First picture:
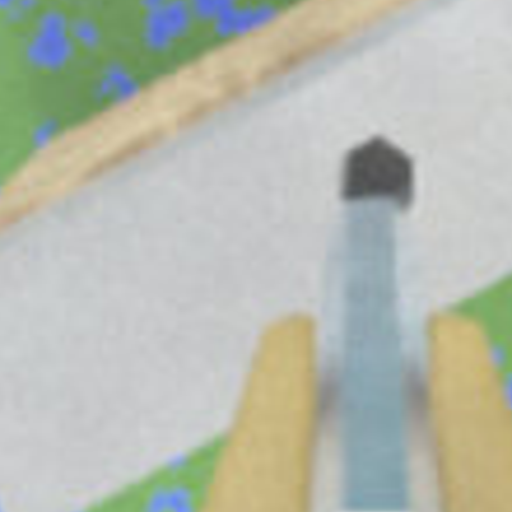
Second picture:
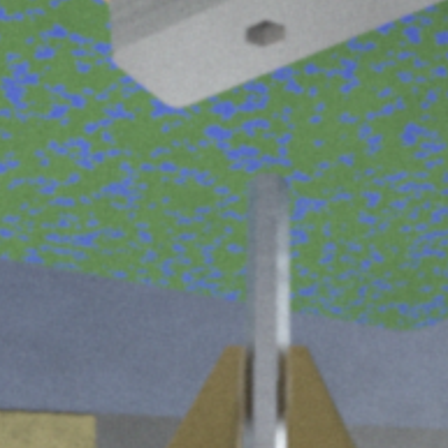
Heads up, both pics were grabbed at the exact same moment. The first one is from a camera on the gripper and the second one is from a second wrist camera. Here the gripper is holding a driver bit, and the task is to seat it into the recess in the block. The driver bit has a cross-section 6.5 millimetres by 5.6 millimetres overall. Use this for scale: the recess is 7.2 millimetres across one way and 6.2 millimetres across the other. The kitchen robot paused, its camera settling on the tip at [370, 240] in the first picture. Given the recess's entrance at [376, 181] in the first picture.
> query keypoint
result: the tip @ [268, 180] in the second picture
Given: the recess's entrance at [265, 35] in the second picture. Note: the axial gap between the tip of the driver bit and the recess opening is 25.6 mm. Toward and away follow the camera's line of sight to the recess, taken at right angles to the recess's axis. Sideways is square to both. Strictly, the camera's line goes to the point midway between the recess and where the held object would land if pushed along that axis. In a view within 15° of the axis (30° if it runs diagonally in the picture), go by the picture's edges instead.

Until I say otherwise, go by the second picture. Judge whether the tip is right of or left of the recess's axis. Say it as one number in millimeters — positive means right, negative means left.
-2.3

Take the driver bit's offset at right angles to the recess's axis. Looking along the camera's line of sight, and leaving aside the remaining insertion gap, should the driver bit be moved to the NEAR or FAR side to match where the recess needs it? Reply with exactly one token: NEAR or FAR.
NEAR

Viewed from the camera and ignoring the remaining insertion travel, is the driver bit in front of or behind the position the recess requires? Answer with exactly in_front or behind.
behind

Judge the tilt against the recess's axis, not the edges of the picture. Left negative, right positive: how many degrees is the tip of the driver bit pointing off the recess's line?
6°

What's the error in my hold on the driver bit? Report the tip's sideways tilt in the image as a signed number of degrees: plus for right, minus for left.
6°
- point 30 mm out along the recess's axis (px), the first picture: [333, 304]
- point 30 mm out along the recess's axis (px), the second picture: [284, 194]
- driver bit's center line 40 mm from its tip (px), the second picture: [265, 423]
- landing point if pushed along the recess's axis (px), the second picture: [253, 47]
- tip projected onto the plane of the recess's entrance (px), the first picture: [402, 144]
